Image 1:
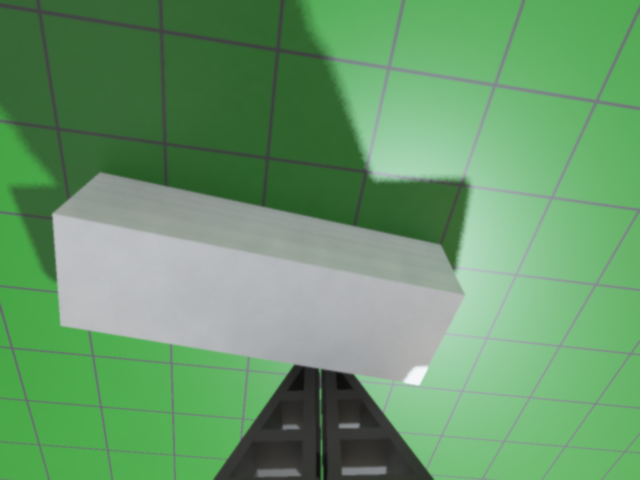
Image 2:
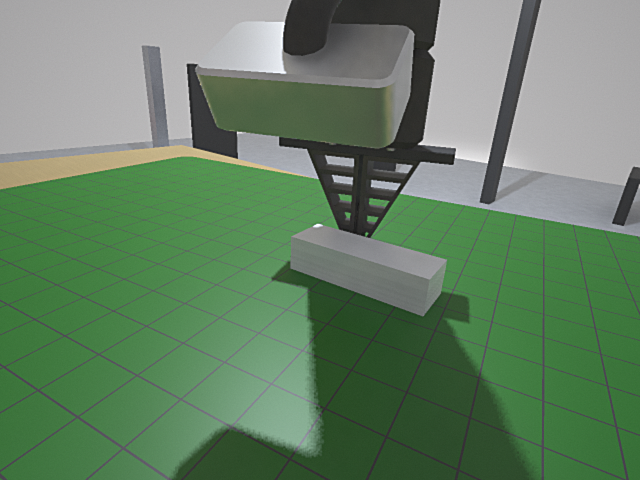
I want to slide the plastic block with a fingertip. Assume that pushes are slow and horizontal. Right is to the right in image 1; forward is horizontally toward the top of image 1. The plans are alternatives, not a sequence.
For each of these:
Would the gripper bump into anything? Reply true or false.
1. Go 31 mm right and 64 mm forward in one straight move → true
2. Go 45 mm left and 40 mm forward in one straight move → true
